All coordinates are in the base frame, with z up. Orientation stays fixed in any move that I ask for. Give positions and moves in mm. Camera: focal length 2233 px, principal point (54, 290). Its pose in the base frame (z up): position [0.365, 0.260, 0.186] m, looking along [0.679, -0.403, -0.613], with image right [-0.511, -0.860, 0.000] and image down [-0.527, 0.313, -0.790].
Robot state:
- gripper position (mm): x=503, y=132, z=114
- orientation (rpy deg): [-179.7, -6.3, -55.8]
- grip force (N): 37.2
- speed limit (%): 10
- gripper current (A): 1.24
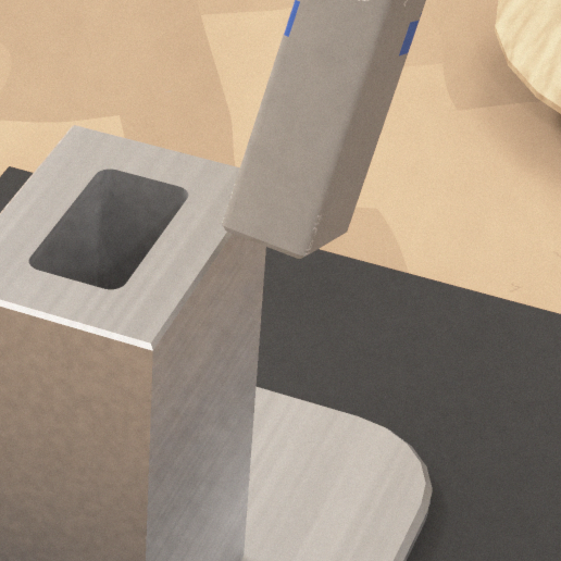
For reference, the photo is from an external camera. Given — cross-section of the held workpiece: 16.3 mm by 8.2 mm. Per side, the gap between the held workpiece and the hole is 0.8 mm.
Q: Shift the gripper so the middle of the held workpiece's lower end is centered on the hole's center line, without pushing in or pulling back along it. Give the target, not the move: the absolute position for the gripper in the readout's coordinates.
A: x=516, y=142, z=114
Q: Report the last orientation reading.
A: [-179.7, -6.3, -55.8]
